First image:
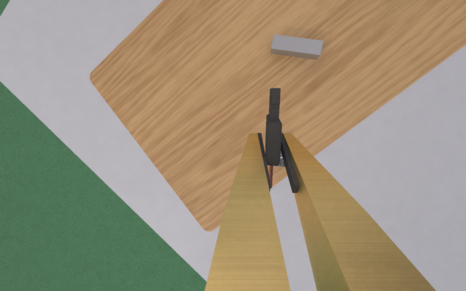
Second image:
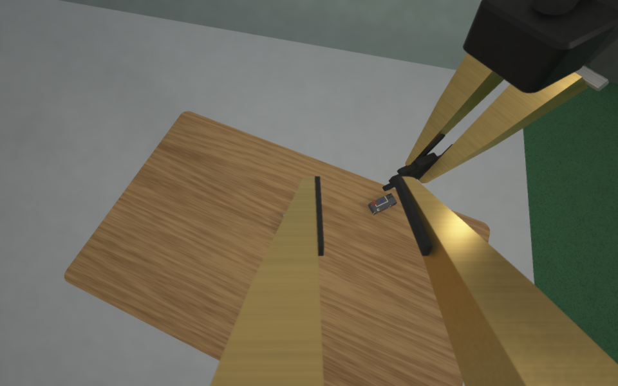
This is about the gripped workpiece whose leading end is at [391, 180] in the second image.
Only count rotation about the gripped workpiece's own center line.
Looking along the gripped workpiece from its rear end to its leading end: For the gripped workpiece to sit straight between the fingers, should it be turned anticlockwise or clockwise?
clockwise
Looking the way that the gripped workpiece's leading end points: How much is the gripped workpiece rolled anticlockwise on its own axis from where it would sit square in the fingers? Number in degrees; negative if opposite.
9
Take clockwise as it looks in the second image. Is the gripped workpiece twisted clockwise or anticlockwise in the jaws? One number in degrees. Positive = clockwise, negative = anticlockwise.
9
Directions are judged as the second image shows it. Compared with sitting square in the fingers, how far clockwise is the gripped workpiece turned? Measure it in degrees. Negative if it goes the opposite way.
9
